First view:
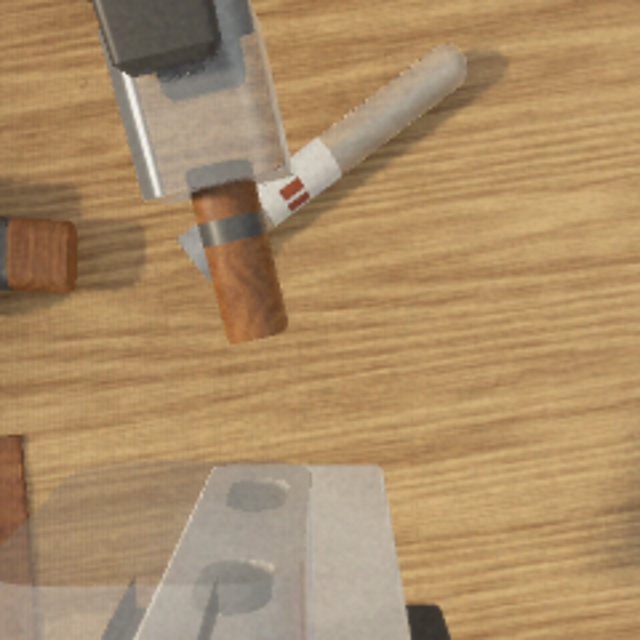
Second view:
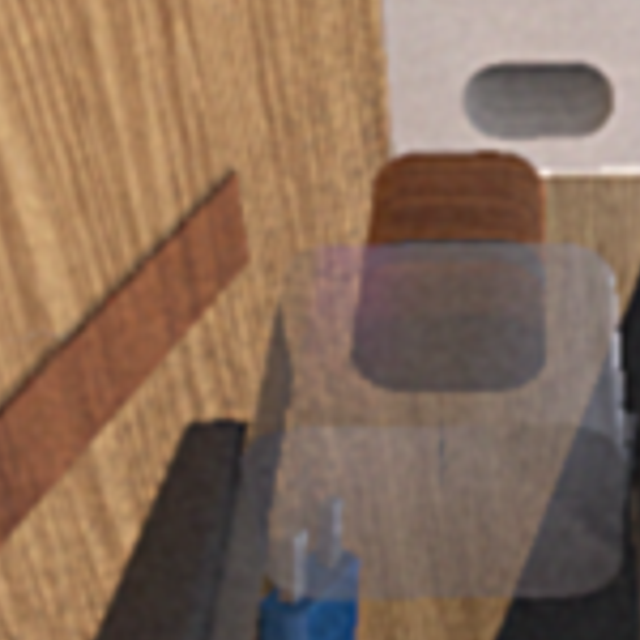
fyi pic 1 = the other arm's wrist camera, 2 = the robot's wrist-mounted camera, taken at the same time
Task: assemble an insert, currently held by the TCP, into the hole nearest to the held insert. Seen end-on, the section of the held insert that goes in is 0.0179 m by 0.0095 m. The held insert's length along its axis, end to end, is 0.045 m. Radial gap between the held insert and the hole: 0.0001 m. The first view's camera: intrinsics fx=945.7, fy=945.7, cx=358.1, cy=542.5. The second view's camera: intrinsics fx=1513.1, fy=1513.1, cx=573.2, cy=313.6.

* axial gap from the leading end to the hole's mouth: 25 mm
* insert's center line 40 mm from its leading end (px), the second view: (441, 472)

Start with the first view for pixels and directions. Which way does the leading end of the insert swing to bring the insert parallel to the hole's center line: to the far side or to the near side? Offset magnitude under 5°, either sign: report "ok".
ok

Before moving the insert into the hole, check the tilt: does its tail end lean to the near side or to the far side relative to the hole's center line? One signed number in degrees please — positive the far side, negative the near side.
2
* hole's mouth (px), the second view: (538, 101)
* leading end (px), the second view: (460, 186)

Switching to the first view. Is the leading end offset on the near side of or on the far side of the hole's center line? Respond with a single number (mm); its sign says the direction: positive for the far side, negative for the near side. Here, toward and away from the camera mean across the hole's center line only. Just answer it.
8
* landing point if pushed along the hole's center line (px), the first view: (264, 479)

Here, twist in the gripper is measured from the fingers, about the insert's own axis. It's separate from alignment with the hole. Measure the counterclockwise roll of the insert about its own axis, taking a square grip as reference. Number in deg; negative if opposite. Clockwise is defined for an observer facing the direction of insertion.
0
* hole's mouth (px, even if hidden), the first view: (257, 494)
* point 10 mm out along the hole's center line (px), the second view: (539, 134)
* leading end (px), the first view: (259, 333)
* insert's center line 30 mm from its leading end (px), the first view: (211, 137)

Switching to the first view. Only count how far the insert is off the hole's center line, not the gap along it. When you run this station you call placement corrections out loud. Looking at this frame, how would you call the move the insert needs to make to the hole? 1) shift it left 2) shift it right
1

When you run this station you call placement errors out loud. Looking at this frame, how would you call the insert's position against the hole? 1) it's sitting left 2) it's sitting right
2
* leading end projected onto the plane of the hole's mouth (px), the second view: (466, 98)
